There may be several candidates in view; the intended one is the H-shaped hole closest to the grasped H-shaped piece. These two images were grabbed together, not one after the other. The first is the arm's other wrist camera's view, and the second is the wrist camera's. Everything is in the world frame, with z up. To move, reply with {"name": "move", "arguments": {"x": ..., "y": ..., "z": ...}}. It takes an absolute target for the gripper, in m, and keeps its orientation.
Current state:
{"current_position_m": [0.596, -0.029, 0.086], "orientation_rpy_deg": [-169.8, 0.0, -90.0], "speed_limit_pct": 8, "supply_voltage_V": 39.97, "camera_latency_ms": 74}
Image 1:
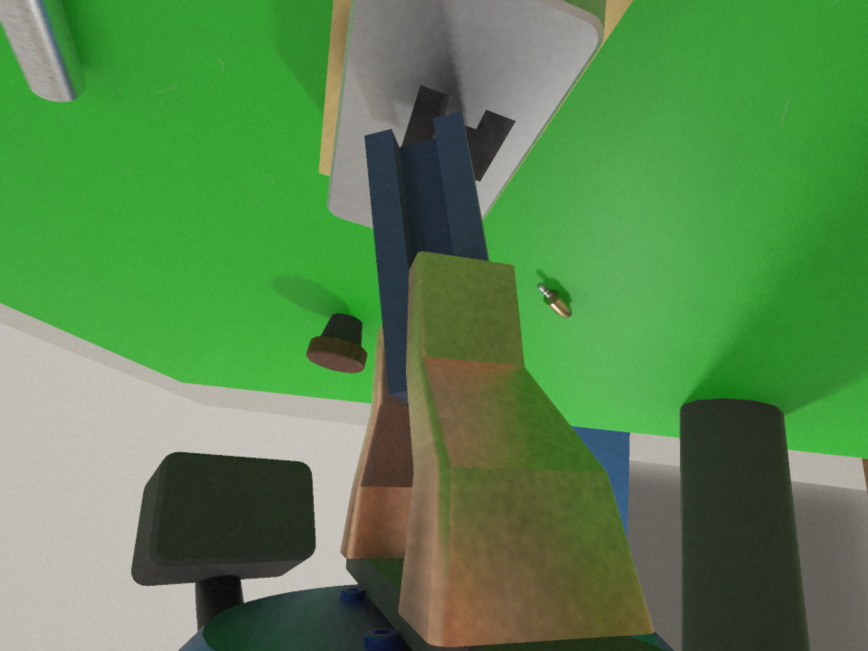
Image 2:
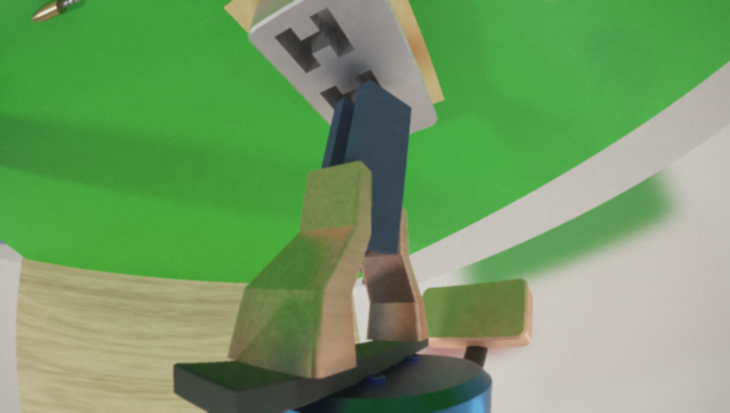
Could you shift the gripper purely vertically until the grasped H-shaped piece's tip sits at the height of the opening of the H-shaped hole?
{"name": "move", "arguments": {"x": 0.596, "y": -0.029, "z": 0.078}}
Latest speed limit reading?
8%
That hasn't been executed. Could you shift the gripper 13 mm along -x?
{"name": "move", "arguments": {"x": 0.583, "y": -0.029, "z": 0.086}}
